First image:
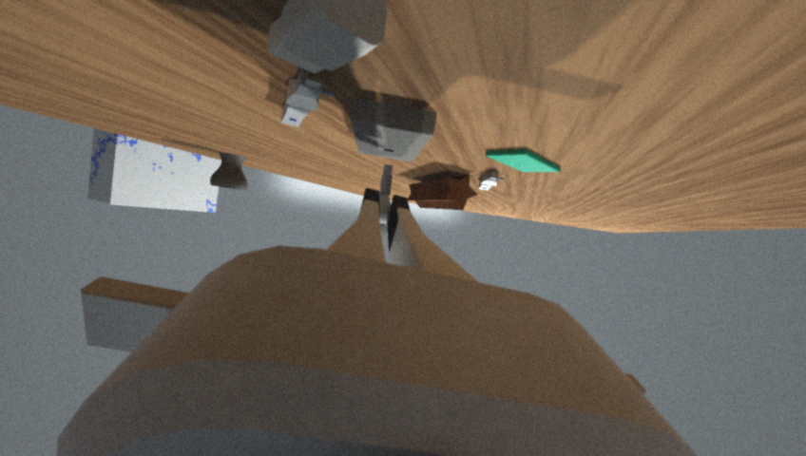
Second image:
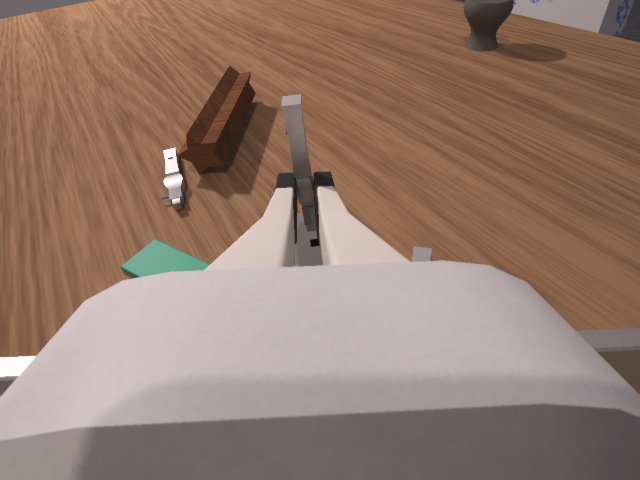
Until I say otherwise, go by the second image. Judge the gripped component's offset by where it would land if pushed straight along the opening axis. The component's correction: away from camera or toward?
Toward the camera.

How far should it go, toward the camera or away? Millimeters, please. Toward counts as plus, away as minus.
+2.7 mm

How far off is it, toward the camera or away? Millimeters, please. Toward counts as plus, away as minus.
-2.7 mm

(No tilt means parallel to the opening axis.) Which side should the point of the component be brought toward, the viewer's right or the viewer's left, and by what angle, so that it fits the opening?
The viewer's left, 2°

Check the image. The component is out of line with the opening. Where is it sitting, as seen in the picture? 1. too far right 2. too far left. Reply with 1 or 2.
2
